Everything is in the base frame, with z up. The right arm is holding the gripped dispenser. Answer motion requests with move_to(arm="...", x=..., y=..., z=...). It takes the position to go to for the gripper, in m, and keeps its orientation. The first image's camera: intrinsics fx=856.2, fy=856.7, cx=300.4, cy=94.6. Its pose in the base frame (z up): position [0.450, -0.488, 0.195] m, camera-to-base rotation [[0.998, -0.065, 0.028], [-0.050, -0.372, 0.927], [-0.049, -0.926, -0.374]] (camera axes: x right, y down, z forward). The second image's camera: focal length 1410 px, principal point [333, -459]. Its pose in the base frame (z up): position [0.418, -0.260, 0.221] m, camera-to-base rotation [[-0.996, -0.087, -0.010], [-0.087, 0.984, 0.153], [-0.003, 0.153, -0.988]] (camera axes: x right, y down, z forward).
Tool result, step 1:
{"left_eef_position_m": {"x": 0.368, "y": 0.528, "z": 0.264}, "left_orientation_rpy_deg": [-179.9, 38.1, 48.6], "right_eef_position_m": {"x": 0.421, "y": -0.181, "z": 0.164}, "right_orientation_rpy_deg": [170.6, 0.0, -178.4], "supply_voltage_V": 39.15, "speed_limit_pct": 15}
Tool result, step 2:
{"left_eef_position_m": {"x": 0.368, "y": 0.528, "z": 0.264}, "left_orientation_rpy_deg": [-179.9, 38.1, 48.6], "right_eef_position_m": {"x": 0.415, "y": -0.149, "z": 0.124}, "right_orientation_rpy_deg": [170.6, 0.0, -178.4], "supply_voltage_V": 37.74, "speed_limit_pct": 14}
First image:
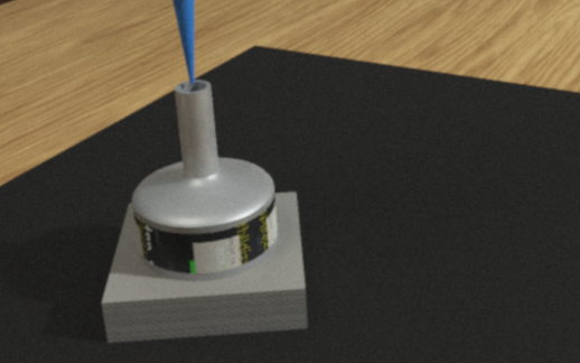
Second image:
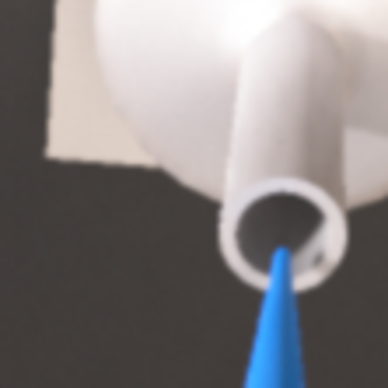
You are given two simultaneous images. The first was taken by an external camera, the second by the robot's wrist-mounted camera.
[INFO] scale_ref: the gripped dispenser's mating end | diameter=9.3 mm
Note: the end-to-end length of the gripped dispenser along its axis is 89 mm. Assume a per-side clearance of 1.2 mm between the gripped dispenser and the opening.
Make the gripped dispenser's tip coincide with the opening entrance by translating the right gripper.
move_to(arm="right", x=0.415, y=-0.151, z=0.123)
